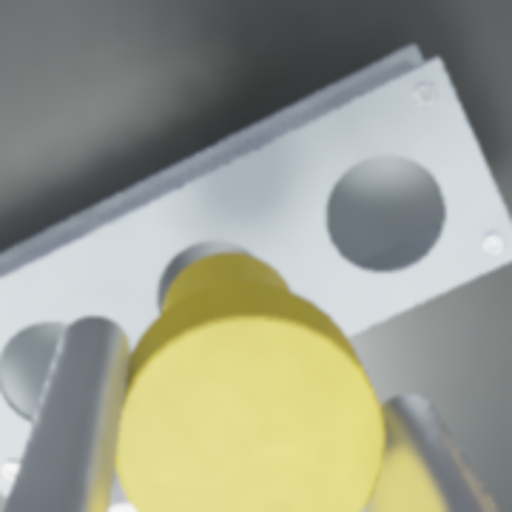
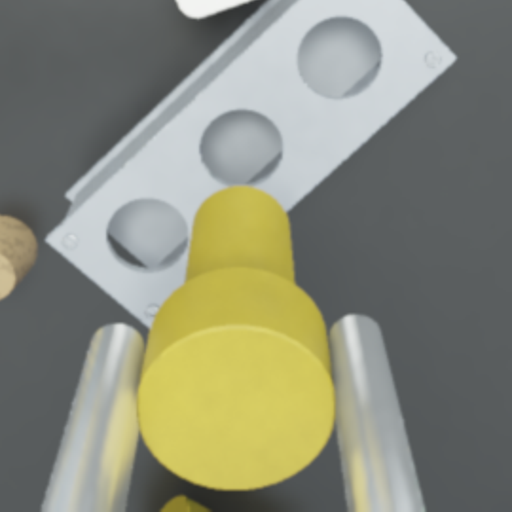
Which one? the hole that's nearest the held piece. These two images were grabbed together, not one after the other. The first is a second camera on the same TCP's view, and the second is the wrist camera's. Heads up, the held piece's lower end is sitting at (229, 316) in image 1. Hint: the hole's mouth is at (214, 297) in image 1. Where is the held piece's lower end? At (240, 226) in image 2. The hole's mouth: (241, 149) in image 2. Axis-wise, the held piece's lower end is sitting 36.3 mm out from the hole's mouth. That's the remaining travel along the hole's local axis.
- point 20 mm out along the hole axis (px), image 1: (213, 324)
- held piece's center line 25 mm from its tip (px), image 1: (235, 354)
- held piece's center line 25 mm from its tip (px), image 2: (239, 280)
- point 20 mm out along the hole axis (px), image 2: (243, 175)
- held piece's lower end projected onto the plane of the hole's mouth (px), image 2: (238, 172)
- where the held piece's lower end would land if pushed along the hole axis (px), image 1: (229, 267)
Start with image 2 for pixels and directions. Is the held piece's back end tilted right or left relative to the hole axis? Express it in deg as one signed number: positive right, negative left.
-2
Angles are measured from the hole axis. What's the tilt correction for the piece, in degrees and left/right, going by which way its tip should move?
2° left
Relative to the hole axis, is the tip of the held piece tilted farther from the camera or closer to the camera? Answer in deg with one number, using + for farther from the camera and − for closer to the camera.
-2
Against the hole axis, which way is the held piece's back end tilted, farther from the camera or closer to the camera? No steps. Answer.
farther
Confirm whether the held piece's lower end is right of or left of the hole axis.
left
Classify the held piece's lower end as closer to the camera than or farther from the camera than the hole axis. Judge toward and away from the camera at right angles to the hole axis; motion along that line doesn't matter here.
farther
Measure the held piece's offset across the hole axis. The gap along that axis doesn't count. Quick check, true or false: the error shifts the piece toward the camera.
False
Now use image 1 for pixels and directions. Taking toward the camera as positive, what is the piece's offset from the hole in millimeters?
6.9 mm
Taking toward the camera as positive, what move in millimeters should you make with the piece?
-6.9 mm
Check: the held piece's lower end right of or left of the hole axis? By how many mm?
3.0 mm right
